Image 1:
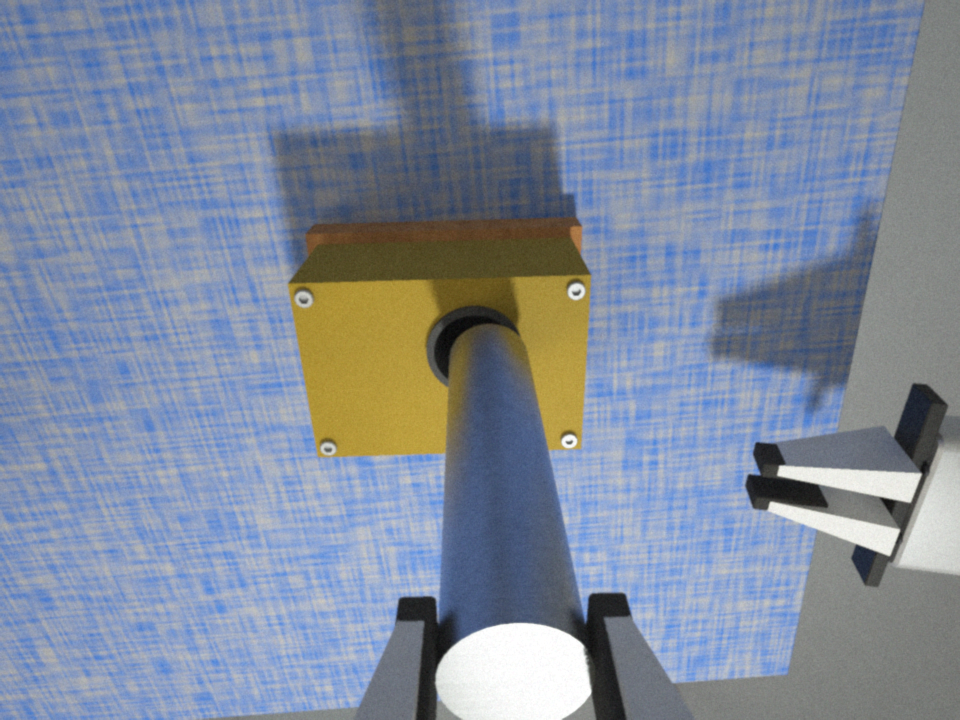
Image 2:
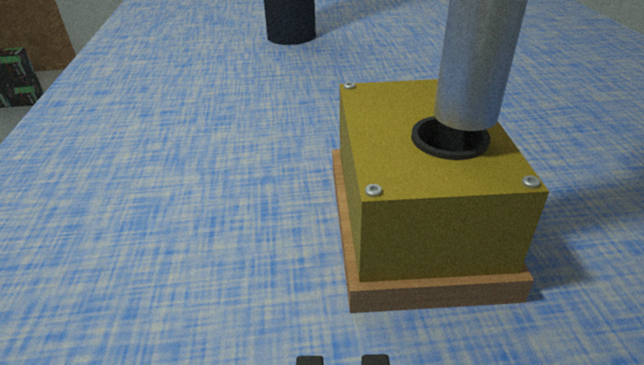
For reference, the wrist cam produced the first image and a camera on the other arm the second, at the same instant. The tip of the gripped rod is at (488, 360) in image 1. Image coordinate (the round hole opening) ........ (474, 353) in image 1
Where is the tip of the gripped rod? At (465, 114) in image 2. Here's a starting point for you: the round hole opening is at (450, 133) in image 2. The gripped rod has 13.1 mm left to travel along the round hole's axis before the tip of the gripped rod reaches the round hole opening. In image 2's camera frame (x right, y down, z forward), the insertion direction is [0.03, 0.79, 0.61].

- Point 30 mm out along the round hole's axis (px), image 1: (475, 392)
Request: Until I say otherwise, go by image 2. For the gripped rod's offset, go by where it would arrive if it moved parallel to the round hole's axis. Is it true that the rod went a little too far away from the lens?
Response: No
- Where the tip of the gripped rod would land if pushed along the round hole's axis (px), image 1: (487, 344)
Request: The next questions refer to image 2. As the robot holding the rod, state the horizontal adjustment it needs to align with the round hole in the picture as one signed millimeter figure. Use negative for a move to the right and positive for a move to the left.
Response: +5 mm
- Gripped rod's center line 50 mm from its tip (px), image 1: (495, 439)
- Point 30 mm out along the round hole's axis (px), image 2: (460, 74)
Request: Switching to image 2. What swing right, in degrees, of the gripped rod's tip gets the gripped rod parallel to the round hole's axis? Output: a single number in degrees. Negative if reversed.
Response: 0
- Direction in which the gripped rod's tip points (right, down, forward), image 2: [0.03, 0.79, 0.61]
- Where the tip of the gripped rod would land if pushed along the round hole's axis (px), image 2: (460, 139)
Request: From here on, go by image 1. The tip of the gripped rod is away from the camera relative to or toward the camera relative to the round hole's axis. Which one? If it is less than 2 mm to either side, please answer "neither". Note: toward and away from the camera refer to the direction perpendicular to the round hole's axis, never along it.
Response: Toward
